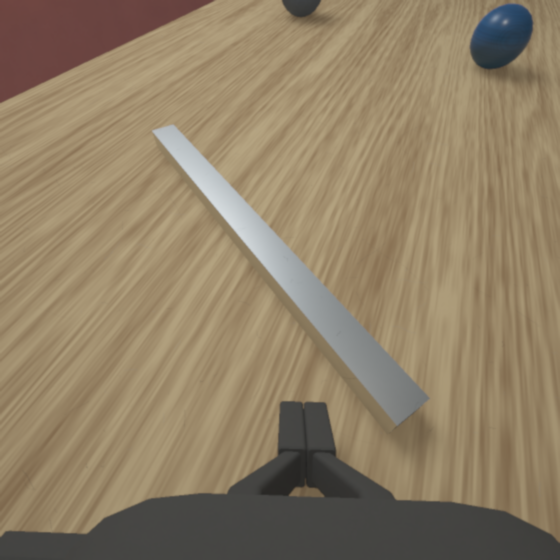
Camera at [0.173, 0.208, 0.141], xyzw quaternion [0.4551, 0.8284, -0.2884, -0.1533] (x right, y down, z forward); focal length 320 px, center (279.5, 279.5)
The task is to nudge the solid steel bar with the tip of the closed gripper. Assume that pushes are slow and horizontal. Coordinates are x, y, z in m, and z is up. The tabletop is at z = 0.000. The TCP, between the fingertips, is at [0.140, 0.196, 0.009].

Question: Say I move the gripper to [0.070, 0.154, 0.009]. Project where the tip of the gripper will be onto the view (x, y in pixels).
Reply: [299, 262]

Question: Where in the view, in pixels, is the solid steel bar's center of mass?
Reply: [244, 227]

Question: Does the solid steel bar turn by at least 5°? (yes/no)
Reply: yes
